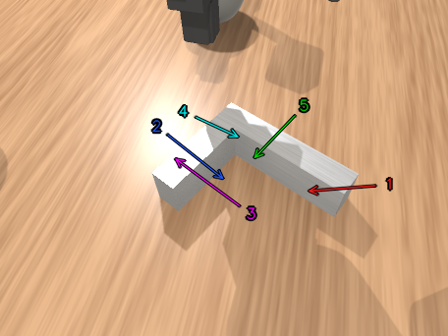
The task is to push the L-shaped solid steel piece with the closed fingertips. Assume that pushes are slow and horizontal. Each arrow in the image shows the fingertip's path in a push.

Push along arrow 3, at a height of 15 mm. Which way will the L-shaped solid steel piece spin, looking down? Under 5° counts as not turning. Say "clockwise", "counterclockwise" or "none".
clockwise
